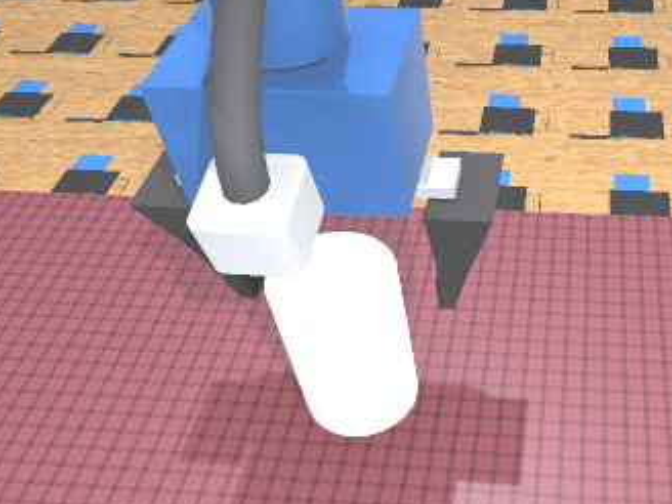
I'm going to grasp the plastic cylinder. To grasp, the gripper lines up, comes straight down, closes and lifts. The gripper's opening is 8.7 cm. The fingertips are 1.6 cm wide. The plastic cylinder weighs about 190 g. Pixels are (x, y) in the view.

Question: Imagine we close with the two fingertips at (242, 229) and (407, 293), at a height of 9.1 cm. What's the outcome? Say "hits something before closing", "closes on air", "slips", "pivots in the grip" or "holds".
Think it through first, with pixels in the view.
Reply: Way in: clear.
Between the pads: nothing. They close 0.8 cm short of it.
Answer: closes on air
